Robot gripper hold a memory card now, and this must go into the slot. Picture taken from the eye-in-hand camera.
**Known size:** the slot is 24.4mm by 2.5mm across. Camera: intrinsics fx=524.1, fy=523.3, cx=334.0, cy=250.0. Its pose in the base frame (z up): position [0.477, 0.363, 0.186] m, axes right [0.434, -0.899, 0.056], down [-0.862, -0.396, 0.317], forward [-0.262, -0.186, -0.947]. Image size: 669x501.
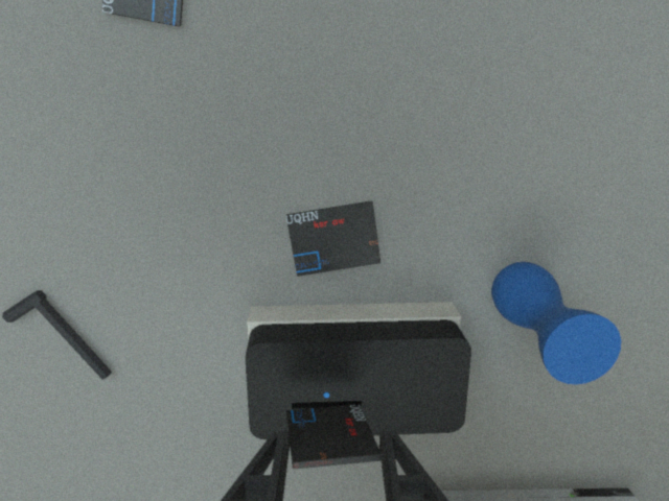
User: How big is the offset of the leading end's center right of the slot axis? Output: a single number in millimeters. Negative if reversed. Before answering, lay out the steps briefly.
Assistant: Leading end at x=323, y=410, slot at x=326, y=404
Gap along the axis ≈ 11.3 mm
Pushed straight in, it lands at x=321, y=390
Its miss has a component of 3.8 px left
Scale that way ≈ 2.88 px/mm
Offset = 3.8 / 2.88 = 1.3 mm
Answer: -1.3
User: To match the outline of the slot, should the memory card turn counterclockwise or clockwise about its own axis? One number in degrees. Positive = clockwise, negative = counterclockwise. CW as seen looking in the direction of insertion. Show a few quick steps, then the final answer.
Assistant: Across its leading end, its midline runs from x=286, y=413 to x=359, y=407
Matched to the slot, that would run from x=286, y=413 to x=359, y=407
So it's rolled about 0°
Answer: 0
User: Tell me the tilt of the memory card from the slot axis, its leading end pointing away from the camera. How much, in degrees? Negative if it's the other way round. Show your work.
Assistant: If it were straight, the memory card would be seen about 36° from end-on
It's seen about 25° from end-on
Its tail end leans 36 - 25 = 11° towards the camera, so its leading end points away from the camera
Answer: 11
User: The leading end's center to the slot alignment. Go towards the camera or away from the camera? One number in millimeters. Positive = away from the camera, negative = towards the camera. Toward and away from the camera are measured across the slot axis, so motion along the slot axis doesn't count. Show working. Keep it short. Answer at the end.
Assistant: Leading end at x=323, y=410, slot at x=326, y=404
Gap along the axis ≈ 11.3 mm
Pushed straight in, it lands at x=321, y=390
Its miss has a component of 14.4 px towards the camera
Scale that way ≈ 2.46 px/mm
Offset = 14.4 / 2.46 = 5.9 mm
Answer: 5.9
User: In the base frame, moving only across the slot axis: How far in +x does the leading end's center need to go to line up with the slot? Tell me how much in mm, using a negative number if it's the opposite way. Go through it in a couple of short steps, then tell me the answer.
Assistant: Move right ≈ 1.3 mm, along [0.48, -0.88, 0.00]
Move away from the camera ≈ 5.9 mm, along [-0.88, -0.48, 0.00]
x: 1.3 × 0.48 + 5.9 × -0.88 = -4.6 mm
Answer: -4.6
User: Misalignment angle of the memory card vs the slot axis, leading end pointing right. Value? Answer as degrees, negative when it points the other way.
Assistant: -6
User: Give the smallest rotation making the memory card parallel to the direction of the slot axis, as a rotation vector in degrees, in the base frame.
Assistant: [0, -12, 0]
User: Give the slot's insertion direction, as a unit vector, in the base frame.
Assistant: [0.00, 0.00, -1.00]
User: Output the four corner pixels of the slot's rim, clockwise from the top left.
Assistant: x=291, y=402, x=361, y=400, x=361, y=406, x=291, y=408
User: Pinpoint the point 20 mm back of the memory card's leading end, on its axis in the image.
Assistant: x=331, y=440
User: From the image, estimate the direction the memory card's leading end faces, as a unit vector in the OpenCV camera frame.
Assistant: [-0.14, -0.13, 0.98]
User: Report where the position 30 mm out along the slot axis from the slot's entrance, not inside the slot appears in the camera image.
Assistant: x=330, y=465
